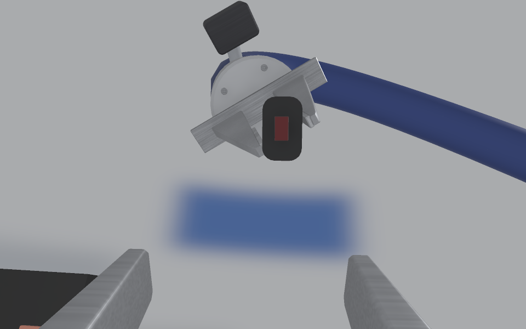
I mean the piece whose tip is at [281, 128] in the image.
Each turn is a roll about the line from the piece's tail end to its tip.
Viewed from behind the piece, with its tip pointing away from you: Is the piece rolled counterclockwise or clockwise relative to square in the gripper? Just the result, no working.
counterclockwise
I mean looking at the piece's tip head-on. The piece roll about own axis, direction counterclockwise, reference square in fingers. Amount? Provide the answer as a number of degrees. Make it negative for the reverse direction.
-30.8
